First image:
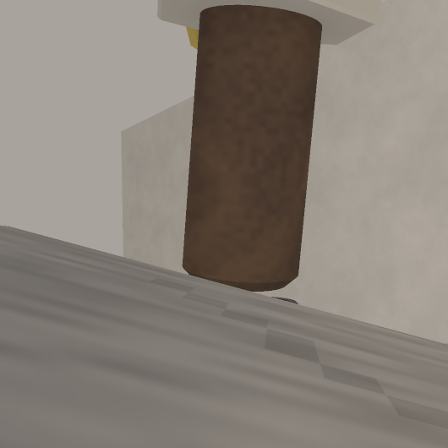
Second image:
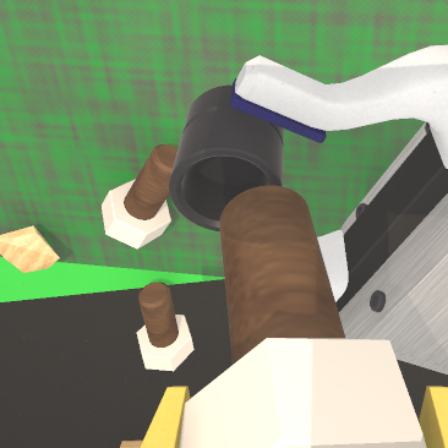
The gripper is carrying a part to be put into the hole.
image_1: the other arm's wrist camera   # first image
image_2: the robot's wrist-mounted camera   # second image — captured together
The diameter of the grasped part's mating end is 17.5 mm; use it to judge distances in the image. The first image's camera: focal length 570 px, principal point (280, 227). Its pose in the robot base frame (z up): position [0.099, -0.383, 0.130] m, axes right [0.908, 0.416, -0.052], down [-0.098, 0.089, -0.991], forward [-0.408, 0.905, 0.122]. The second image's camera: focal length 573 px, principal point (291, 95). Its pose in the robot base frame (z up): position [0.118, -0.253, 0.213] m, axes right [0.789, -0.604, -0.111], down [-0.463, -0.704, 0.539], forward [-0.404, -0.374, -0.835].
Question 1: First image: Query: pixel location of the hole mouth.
(229, 302)
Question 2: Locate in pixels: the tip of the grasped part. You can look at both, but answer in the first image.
(239, 279)
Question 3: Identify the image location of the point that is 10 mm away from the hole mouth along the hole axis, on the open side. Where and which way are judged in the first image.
(229, 241)
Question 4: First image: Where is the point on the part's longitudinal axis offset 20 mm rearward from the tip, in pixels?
(251, 146)
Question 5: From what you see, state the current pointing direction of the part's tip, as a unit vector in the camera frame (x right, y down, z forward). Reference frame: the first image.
[-0.09, 0.99, 0.12]
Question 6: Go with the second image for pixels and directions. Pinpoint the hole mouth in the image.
(225, 193)
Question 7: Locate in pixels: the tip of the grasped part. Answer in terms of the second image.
(263, 214)
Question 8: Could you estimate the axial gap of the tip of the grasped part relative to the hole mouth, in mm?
4.2 mm
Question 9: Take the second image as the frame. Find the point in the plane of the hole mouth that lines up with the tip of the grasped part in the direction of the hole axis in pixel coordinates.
(264, 199)
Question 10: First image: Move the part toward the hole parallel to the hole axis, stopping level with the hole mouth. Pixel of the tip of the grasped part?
(240, 307)
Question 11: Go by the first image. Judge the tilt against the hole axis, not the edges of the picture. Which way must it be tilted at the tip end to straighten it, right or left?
right
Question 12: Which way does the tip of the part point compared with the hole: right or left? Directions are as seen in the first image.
Left
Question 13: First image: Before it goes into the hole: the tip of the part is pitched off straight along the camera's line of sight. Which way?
Away from the lens
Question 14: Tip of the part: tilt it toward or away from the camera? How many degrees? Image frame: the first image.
Toward, 9°
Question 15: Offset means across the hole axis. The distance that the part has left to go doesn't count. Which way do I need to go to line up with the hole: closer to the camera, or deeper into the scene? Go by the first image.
Deeper into the scene.
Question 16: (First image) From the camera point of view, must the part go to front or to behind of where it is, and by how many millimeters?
To behind, 7.7 mm
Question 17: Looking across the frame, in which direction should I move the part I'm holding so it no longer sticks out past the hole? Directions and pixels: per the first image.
To the left.
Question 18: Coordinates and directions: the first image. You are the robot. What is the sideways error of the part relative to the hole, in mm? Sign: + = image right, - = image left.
+1.6 mm
